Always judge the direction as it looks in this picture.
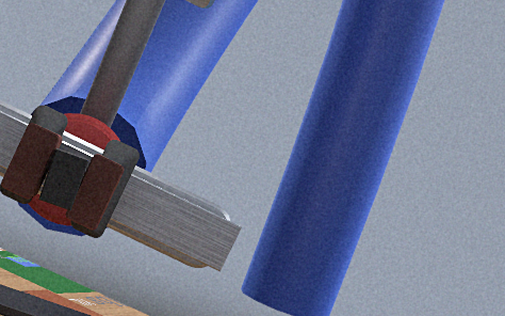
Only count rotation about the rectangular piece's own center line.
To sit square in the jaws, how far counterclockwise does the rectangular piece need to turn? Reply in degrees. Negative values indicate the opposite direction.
-6.0
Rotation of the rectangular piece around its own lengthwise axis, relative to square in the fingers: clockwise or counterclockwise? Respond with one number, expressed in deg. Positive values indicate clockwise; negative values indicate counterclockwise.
-6.0
